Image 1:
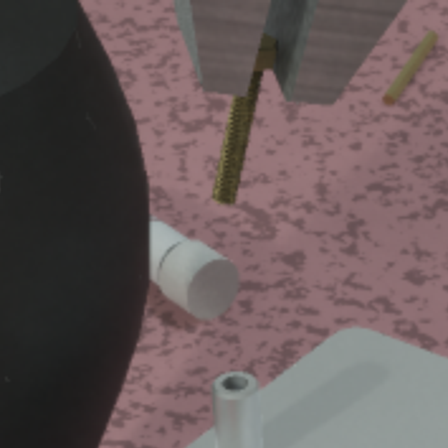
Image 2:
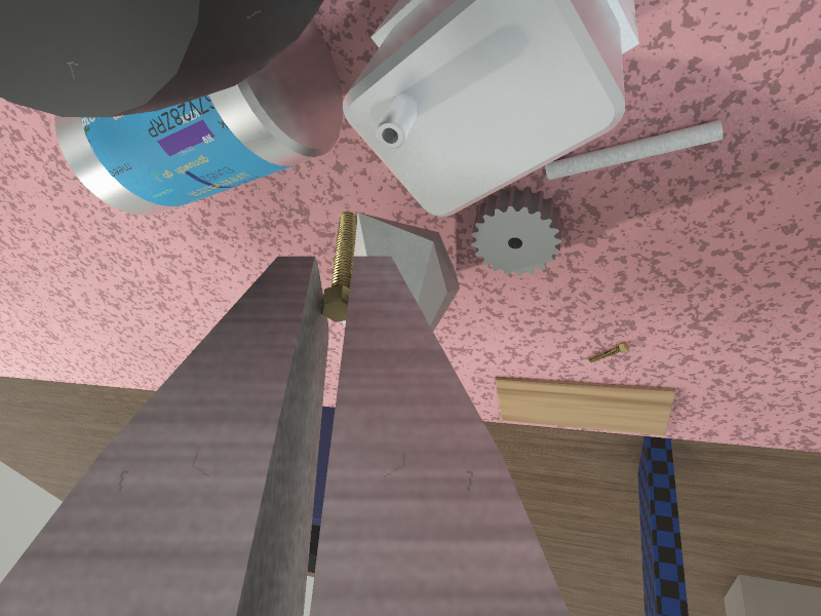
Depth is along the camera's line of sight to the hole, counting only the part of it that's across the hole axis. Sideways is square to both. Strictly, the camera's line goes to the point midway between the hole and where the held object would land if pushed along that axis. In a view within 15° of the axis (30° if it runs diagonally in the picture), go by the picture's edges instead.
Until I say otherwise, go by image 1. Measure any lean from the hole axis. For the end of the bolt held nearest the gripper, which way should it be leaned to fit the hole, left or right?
left
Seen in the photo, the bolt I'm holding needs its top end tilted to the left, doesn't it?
Yes
